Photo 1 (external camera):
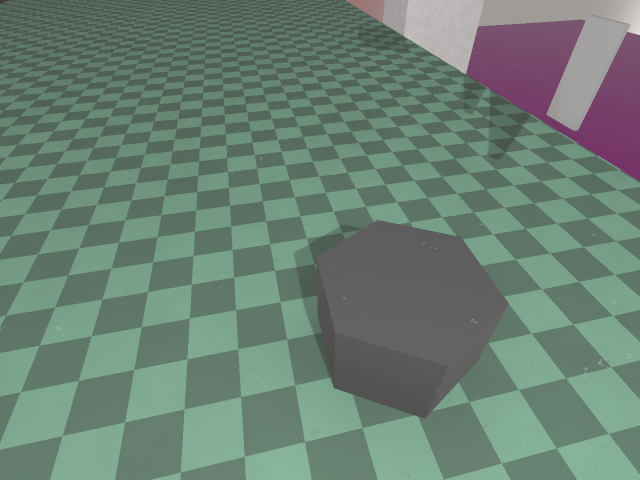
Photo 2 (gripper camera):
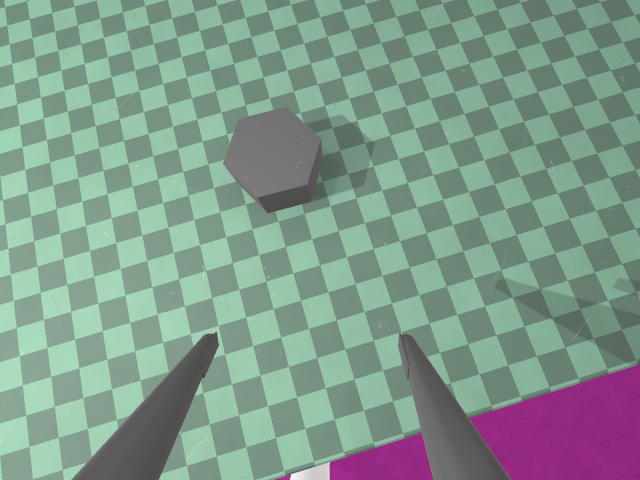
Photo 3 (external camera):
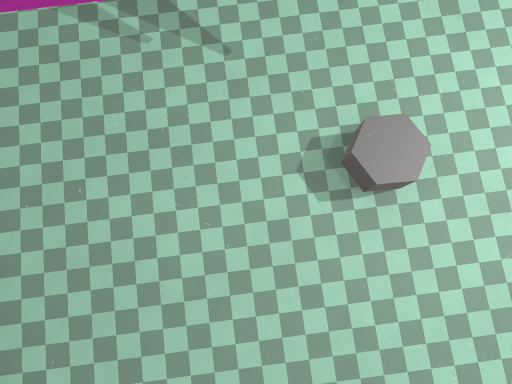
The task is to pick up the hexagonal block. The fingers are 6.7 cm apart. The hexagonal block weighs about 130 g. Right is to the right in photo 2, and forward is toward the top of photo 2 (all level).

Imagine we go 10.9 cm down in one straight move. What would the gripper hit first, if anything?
Nothing
